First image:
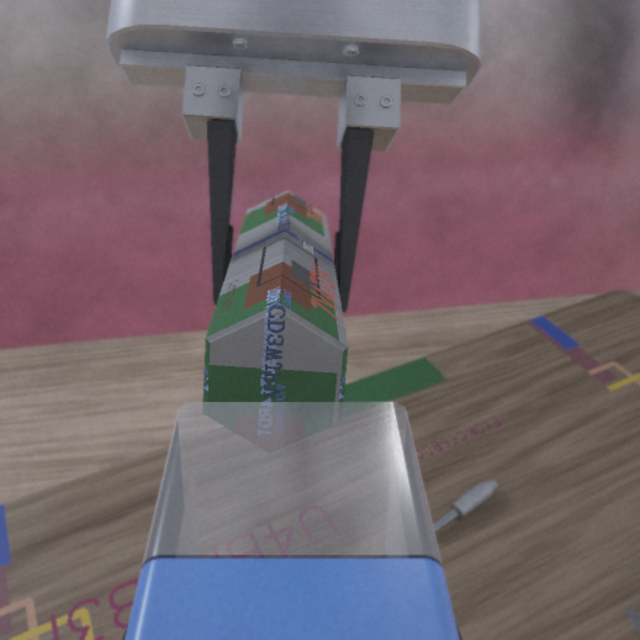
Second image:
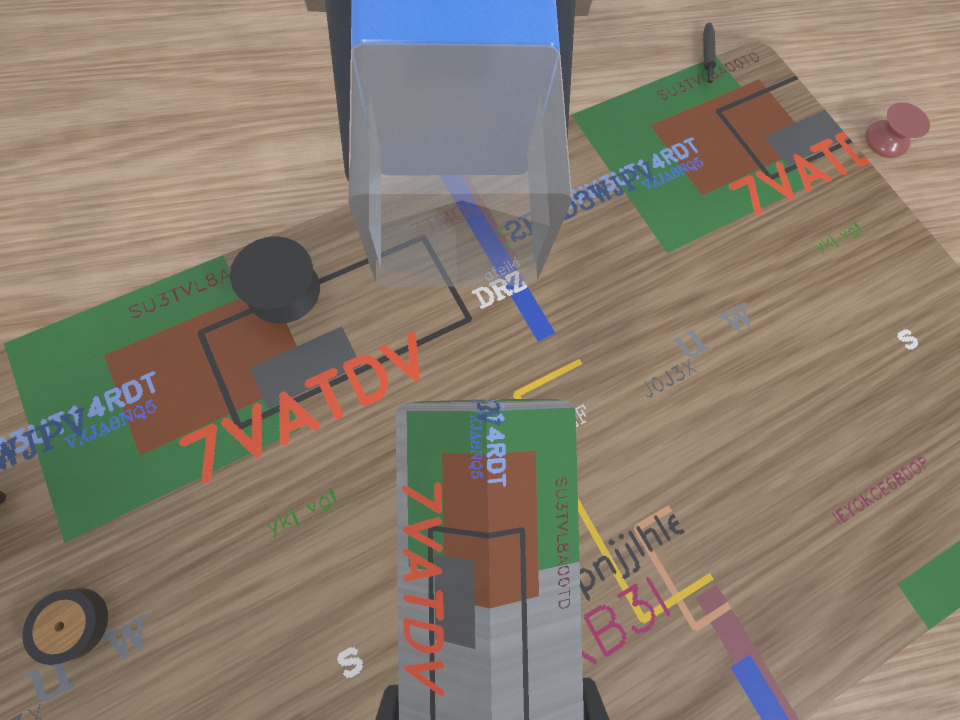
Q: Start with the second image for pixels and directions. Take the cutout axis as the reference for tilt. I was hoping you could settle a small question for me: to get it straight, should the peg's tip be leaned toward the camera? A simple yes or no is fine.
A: No

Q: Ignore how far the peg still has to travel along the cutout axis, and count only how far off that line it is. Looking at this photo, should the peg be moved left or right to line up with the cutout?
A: It should be moved left.

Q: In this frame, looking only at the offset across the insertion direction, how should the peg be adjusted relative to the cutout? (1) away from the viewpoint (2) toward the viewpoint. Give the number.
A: 1
